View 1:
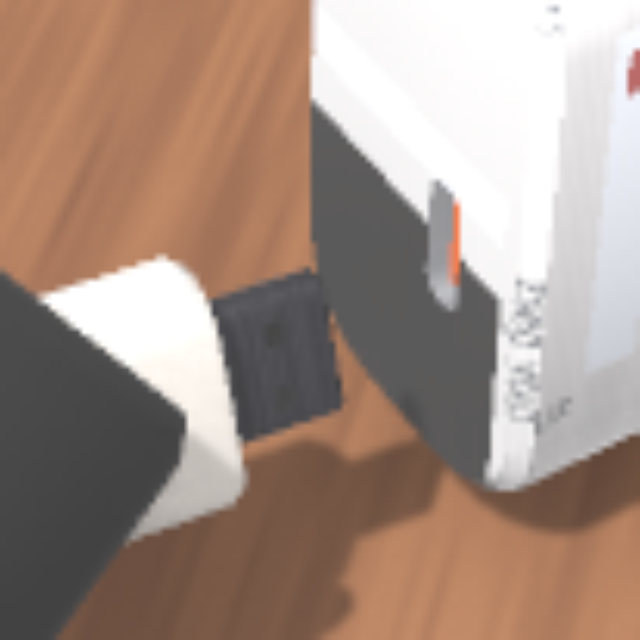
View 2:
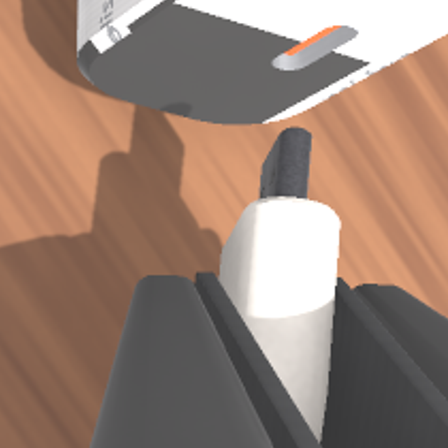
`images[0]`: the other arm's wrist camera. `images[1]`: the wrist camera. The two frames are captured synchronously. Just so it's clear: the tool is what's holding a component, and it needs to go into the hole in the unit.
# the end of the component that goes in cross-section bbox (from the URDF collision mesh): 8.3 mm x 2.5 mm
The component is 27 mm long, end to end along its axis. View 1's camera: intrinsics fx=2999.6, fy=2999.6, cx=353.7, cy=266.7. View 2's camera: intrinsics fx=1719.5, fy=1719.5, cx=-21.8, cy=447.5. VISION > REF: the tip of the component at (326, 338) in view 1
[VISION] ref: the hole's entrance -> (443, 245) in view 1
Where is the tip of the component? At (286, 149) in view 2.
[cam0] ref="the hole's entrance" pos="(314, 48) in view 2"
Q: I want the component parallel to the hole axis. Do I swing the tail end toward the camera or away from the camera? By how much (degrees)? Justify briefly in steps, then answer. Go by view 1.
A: Leading end at (326, 338)
10 mm back along its center line: (153, 396)
If it were straight, that would be at (162, 411)
The difference has a component of 3.5 px away from the camera
At about 6.13 px/mm, that's 3.5 / 6.13 = 0.6 mm
Its tail end leans asin(0.6 / 10) = 3° that way, so its leading end points toward the camera
Answer: toward, 3°

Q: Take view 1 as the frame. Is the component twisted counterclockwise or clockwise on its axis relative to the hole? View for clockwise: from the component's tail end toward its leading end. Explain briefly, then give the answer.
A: Across its leading end, its midline runs from (314, 268) to (339, 407)
Matched to the hole, that would run from (328, 283) to (325, 391)
So it's rolled about 24° counterclockwise
Answer: counterclockwise

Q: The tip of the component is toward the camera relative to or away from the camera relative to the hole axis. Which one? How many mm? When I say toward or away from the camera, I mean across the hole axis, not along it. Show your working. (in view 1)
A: View 1: leading end at (326, 338), hole at (443, 245)
View 2: leading end at (286, 149), hole at (314, 48)
Let g be the gap along the axis, d the offset away from view 1's camera, and s the offset downward in view 1
s ≈ 2.0 mm
In view 1 it looks 7.6 mm out along the axis: 0.91 g + 0.42 d = 7.6
In view 2 it looks -2.1 mm across the axis (right is positive): -0.98 d + 0.2 s = -2.1
Solving: g = 7.2 mm, d = 2.6 mm
Answer: away, 2.6 mm

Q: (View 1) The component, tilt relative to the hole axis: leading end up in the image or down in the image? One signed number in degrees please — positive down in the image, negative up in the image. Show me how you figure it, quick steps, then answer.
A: Leading end at (326, 338)
10 mm back along its center line: (153, 396)
If it were straight, that would be at (162, 411)
The difference has a component of 16.4 px up in the image
At about 19.32 px/mm, that's 16.4 / 19.32 = 0.8 mm
Its tail end leans asin(0.8 / 10) = 5° that way, so its leading end points down in the image
Answer: 5
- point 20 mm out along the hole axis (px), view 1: (113, 388)
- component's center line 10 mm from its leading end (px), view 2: (276, 267)
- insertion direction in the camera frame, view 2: [0.04, -0.98, 0.22]
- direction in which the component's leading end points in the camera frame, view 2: [0.13, -0.95, 0.27]
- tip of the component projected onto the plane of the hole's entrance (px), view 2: (286, 63)
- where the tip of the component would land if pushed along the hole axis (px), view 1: (440, 288)

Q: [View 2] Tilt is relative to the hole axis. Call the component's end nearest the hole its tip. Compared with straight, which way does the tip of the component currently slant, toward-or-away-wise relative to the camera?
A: Away from the camera

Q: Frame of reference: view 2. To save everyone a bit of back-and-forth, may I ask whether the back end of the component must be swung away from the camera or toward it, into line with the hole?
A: Away
